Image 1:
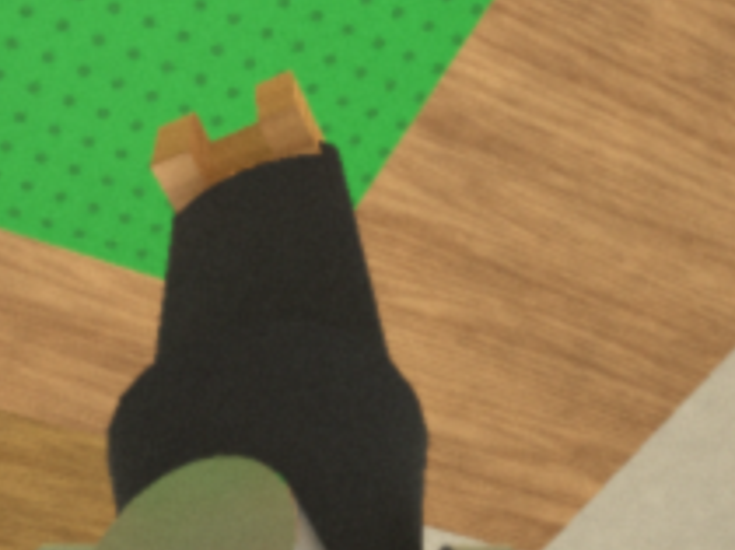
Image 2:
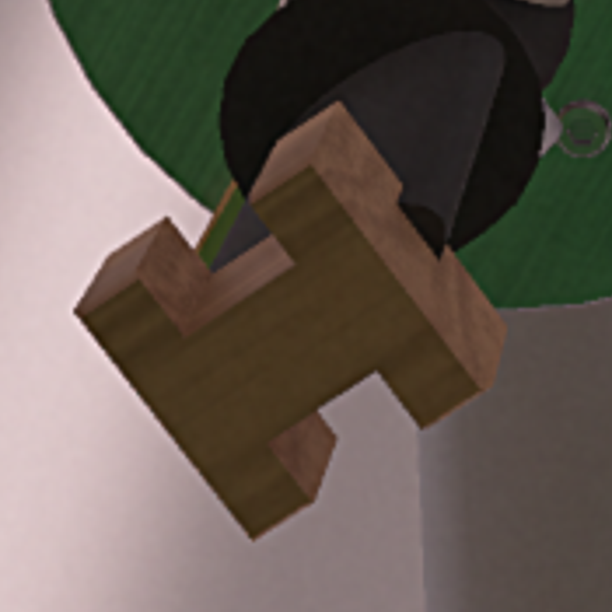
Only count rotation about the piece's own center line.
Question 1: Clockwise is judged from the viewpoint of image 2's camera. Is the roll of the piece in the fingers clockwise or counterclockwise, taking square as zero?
clockwise
